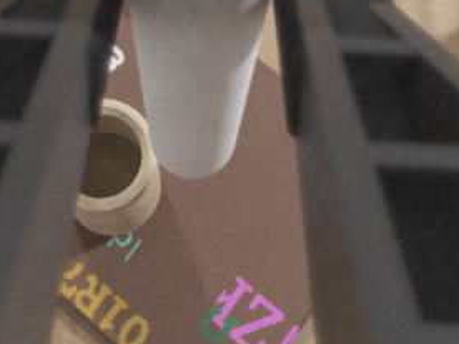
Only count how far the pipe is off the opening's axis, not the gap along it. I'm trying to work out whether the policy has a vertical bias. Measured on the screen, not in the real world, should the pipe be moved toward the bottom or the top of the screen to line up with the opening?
Bottom
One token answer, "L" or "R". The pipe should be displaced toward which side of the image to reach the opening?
L
